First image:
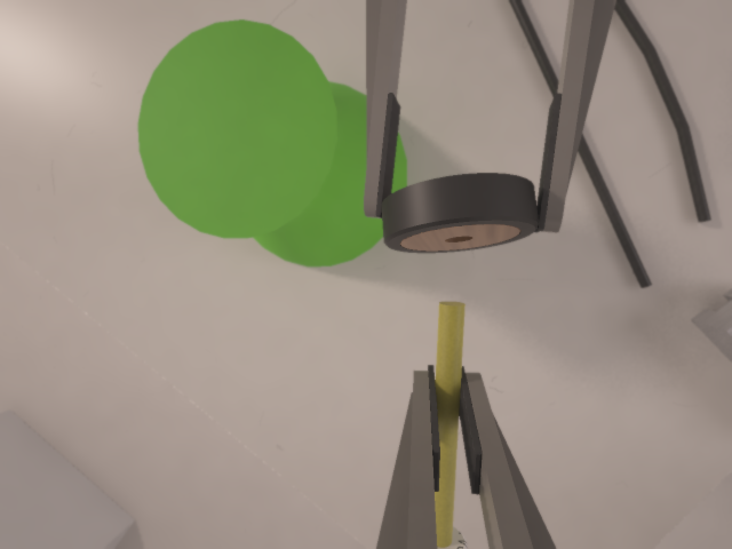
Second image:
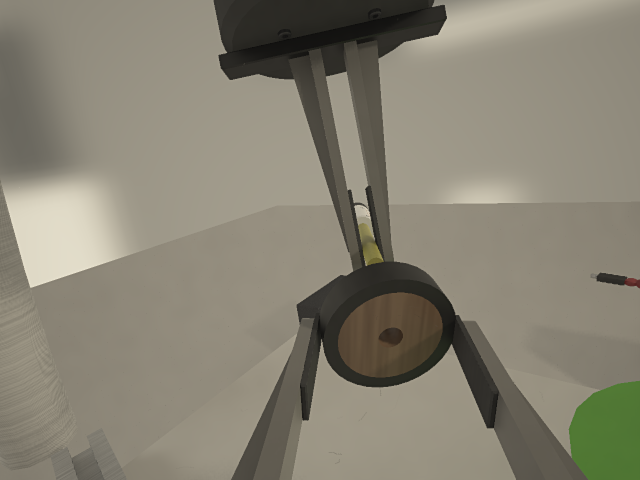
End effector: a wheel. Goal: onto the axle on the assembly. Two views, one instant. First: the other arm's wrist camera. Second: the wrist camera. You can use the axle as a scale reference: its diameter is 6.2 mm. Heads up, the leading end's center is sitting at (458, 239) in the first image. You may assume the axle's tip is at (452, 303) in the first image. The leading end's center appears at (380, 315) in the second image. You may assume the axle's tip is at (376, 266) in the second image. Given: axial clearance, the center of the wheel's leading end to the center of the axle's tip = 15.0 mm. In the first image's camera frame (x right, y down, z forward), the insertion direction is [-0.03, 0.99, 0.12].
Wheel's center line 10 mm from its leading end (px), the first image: (455, 202)
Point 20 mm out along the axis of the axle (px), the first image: (456, 219)
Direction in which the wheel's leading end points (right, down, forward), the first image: [0.06, 0.99, -0.13]
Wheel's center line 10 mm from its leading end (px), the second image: (390, 336)
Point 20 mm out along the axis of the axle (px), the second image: (383, 287)
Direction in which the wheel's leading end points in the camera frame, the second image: [-0.12, -0.43, 0.89]
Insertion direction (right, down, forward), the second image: [0.04, -0.24, 0.97]
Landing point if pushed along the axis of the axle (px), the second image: (375, 296)
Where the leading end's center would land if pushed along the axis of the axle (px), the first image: (455, 296)
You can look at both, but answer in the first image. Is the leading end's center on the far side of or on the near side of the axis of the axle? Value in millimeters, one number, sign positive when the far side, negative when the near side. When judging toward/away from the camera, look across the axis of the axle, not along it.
11.1
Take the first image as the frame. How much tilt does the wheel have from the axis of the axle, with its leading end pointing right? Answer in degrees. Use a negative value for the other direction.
8
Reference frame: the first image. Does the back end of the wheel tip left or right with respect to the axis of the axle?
Left
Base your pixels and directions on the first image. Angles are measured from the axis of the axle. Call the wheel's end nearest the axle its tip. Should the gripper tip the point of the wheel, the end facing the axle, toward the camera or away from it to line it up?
Away from it
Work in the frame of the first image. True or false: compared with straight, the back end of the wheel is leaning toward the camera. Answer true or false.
false
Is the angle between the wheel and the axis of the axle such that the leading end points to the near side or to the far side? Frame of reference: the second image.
Near side
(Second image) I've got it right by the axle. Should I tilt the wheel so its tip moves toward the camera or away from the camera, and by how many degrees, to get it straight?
Tip away from the camera, 14°
